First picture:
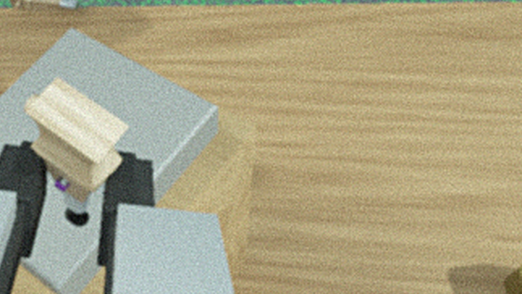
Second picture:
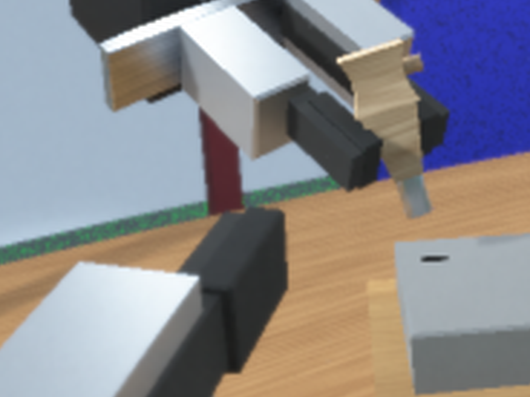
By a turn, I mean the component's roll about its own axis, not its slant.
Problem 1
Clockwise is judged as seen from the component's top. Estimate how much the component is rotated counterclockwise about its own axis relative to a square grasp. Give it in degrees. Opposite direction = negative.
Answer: -32

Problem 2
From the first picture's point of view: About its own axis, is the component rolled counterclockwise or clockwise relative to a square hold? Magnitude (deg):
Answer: Clockwise, 32°

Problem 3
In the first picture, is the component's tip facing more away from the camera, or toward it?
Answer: Away

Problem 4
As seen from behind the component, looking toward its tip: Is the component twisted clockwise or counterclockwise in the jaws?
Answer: Clockwise

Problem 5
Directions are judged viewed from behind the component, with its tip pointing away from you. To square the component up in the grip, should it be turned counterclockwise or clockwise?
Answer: Counterclockwise
